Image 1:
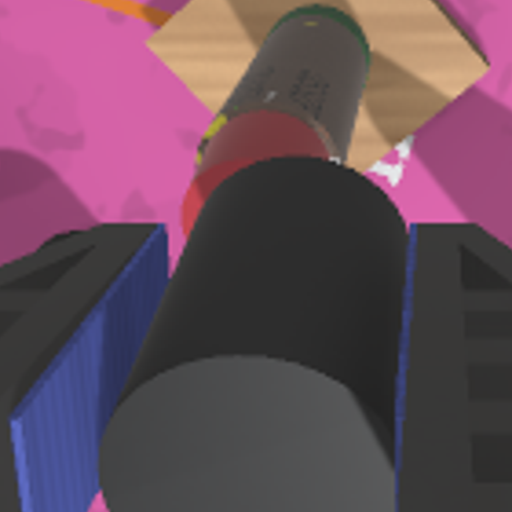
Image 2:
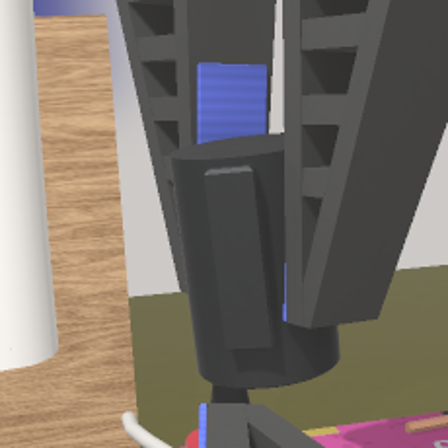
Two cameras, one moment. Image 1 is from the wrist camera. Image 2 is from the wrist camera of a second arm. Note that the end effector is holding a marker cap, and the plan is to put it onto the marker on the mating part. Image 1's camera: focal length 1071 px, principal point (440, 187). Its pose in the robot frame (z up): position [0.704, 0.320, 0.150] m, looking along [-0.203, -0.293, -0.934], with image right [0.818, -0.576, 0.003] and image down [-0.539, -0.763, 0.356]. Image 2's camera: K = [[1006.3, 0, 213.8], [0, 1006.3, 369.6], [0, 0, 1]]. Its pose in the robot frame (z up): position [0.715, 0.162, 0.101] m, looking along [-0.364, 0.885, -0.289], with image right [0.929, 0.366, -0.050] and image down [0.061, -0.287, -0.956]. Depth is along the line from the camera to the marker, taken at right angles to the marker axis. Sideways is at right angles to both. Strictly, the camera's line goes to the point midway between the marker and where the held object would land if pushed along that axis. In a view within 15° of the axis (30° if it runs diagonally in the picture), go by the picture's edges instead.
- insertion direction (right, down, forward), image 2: [0.05, 0.96, 0.29]
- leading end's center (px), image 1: (302, 254)
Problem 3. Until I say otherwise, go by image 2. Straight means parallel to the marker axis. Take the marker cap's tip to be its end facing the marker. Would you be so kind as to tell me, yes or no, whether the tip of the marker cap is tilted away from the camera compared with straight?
Yes
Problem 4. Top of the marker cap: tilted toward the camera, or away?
Toward
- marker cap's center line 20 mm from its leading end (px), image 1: (273, 382)
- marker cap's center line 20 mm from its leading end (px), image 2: (254, 227)
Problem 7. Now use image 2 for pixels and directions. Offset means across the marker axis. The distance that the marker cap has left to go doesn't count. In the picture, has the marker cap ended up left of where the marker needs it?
No
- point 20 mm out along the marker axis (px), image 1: (184, 366)
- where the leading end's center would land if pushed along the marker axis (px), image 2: (269, 384)
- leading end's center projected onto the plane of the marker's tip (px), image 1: (306, 240)
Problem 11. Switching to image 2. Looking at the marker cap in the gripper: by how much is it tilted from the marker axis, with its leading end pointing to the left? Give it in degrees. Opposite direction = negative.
-4
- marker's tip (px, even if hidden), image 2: (228, 375)
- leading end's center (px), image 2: (269, 363)
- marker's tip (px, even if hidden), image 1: (230, 261)
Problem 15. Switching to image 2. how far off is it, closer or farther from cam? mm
closer, 5 mm
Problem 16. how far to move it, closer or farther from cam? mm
farther, 5 mm
